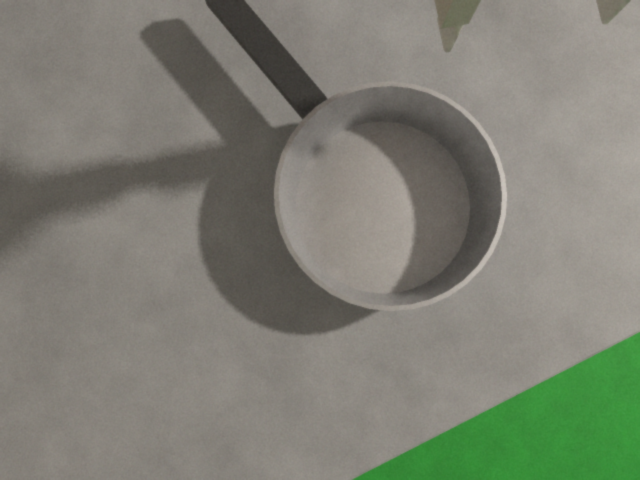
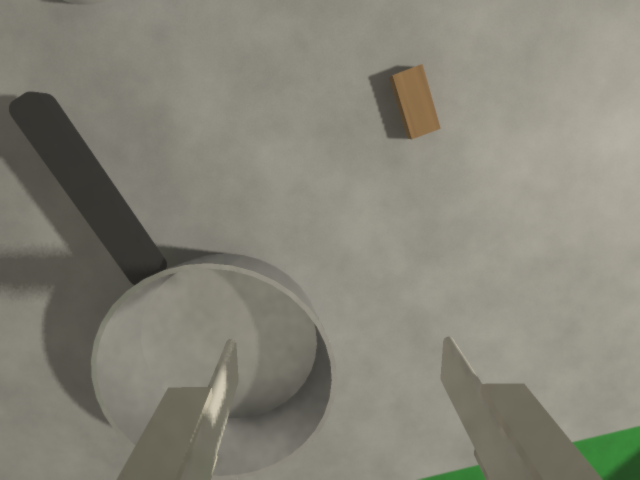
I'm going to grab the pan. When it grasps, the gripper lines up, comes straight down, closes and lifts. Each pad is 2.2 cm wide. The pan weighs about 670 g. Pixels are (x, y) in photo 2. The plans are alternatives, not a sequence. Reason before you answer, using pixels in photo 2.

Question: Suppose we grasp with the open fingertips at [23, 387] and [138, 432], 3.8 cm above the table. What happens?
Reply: Way in: a finger hits the pan at [131, 446].
Answer: A finger hits the pan on the way in.

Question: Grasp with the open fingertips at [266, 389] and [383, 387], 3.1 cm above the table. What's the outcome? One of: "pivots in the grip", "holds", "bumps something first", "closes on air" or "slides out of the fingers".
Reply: Way in: clear.
The fingers overlap it by 2.4 cm from their tips.
They meet a corner or a slope.
That's too steep for friction to hold.
Answer: slides out of the fingers
